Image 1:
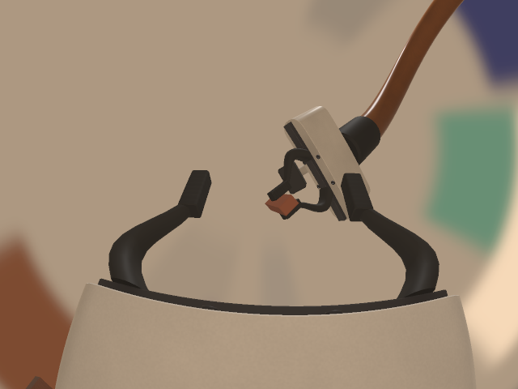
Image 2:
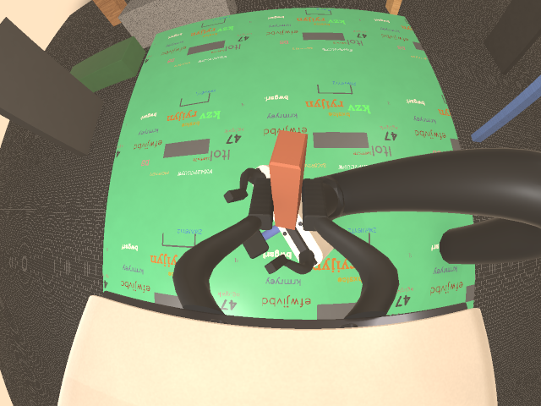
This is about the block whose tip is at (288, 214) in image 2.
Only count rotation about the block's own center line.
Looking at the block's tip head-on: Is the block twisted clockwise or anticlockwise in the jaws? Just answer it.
Anticlockwise
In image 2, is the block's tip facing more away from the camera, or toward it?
Away
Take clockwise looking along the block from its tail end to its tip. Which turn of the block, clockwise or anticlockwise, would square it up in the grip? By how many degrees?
Anticlockwise, 10.4°
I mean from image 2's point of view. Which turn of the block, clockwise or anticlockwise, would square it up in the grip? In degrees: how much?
Anticlockwise, 10.4°
